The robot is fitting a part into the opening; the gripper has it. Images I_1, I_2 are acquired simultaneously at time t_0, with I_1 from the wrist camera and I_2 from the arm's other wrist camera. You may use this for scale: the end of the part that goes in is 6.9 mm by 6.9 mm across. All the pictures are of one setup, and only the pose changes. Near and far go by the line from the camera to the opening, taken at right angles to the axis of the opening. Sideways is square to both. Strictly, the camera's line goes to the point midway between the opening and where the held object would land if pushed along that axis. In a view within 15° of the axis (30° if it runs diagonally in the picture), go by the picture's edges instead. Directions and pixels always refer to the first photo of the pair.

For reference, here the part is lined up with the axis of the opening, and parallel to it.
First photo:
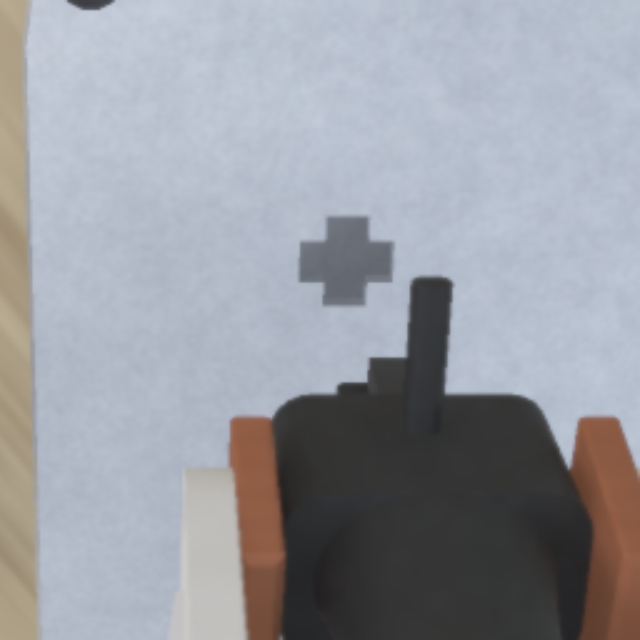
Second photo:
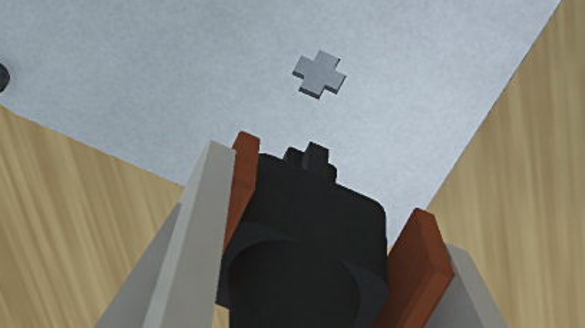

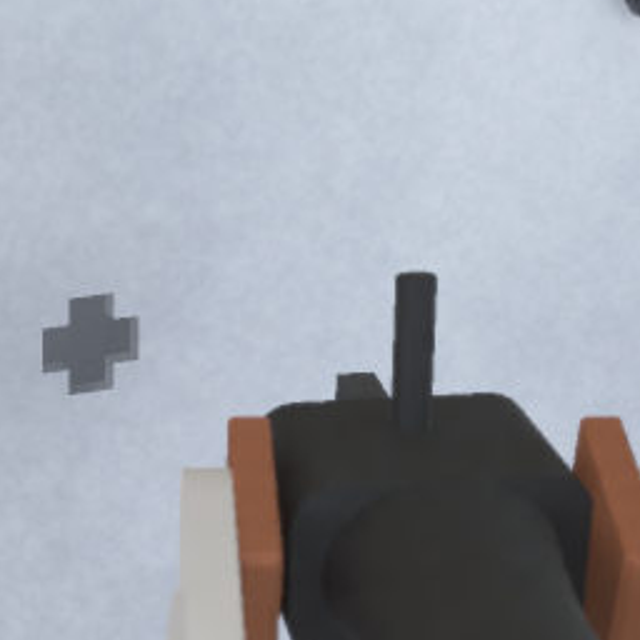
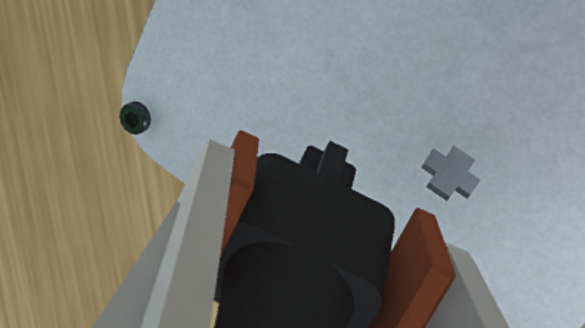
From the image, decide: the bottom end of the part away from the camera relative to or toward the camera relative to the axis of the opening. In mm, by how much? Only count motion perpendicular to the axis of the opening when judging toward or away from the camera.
9.3 mm away
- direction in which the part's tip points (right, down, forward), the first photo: [-0.10, -0.38, 0.92]

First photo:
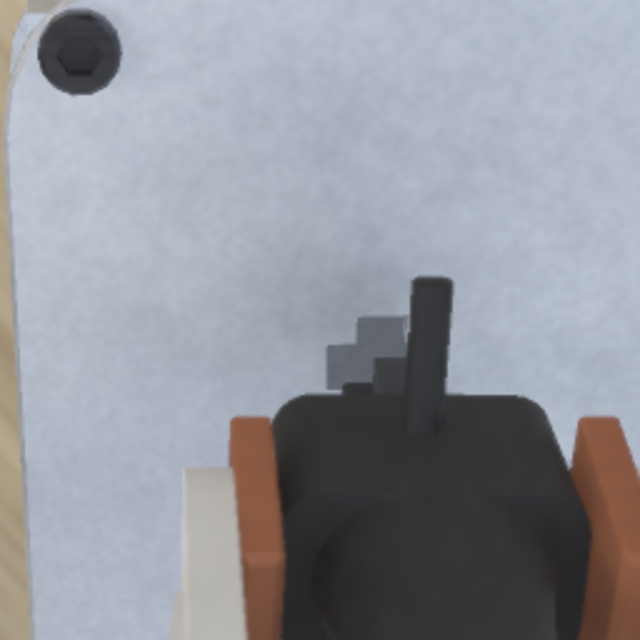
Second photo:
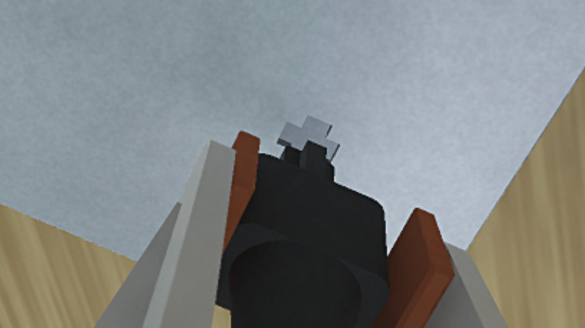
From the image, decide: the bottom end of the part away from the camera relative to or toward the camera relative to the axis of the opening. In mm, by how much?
0.1 mm away
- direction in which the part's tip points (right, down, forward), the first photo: [0.02, -0.45, 0.89]
